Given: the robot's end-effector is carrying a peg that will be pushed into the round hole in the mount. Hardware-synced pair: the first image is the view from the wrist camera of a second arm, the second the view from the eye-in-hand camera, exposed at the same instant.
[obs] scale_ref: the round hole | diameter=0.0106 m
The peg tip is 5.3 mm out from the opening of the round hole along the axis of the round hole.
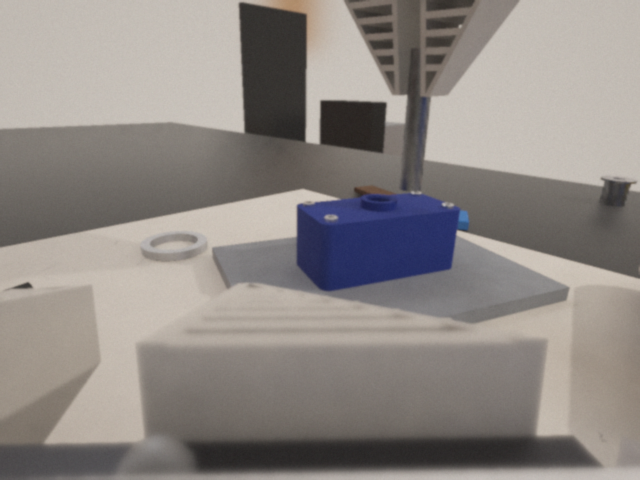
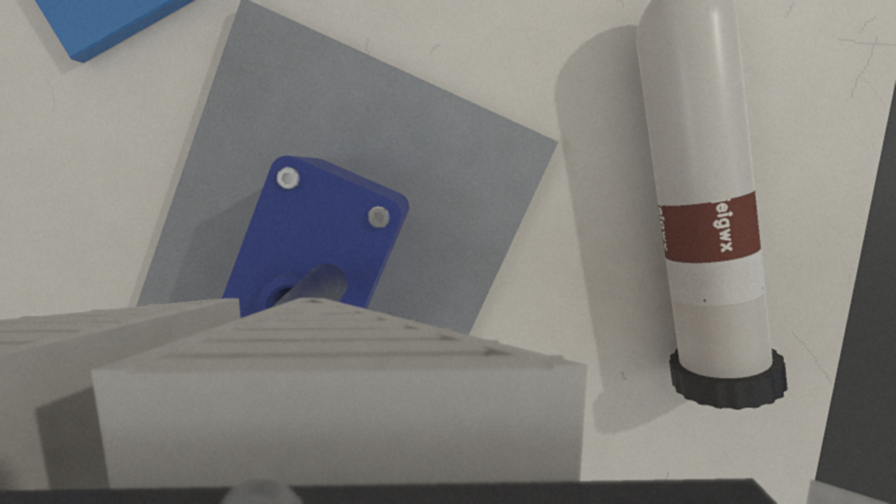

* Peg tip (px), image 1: x=410, y=188
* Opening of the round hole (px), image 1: x=378, y=198
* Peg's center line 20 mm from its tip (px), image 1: x=414, y=144
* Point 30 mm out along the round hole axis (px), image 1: x=383, y=132
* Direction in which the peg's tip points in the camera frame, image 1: [0.00, 0.92, 0.39]
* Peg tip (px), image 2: x=327, y=283
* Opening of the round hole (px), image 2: x=289, y=308
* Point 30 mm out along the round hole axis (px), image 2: x=242, y=350
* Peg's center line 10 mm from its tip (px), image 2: x=317, y=294
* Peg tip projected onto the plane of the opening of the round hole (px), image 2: x=332, y=278
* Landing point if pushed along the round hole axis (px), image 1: x=408, y=199

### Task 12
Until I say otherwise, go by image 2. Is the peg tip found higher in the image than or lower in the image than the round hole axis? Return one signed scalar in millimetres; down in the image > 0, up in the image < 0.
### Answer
-8.0

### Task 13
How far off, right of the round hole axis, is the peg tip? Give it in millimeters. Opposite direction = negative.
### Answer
11.3

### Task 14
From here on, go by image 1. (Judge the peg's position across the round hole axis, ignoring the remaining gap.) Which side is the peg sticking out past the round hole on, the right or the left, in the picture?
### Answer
right
